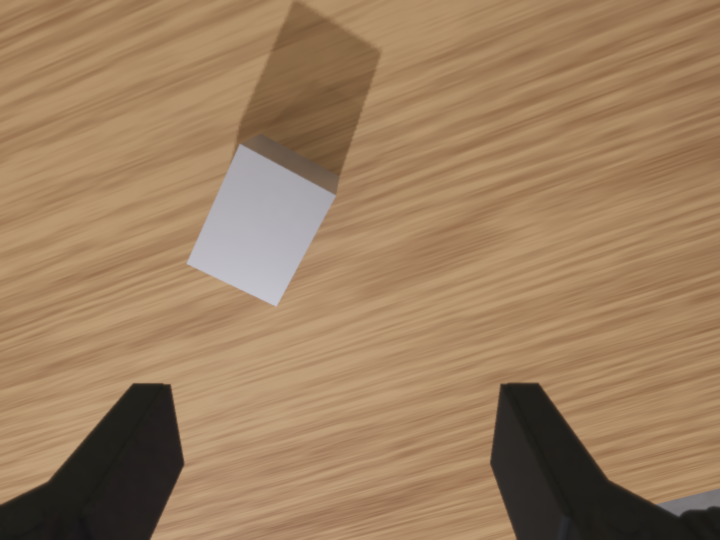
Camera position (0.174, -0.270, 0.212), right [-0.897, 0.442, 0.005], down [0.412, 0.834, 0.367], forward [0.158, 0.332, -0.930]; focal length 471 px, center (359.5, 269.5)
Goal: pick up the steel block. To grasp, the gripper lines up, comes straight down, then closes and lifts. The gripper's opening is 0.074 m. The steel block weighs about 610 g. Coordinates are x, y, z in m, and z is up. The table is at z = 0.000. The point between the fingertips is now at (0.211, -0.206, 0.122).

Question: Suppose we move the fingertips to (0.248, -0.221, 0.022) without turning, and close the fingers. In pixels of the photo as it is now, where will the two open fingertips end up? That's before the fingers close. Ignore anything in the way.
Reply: (167, 275) and (338, 275)

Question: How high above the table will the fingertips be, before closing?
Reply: 0.022 m

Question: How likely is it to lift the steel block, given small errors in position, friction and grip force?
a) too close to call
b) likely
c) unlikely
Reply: c
